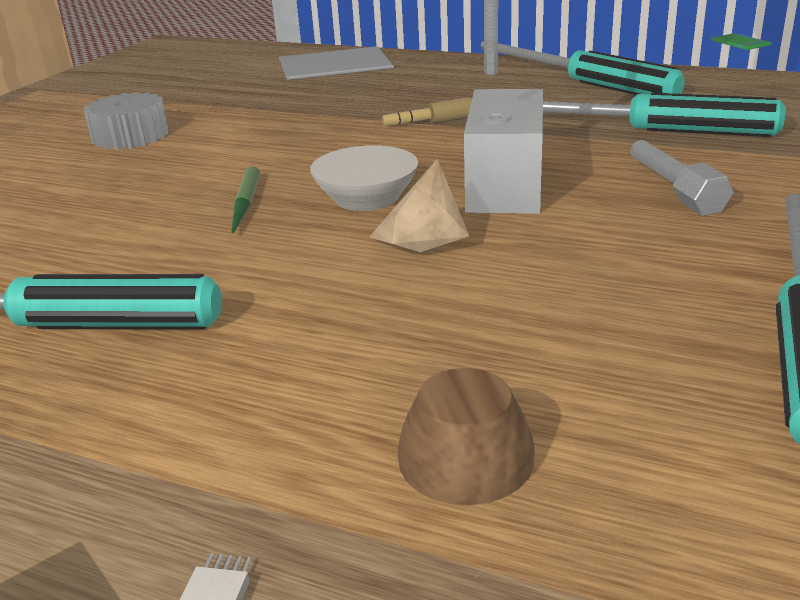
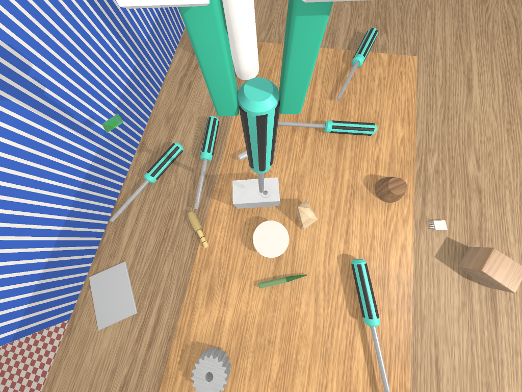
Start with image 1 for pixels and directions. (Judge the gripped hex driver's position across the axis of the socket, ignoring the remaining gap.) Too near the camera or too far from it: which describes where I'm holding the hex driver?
Too far from it.
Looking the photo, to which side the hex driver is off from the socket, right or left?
Left
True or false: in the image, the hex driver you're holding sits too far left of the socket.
True
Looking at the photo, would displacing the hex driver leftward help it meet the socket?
No
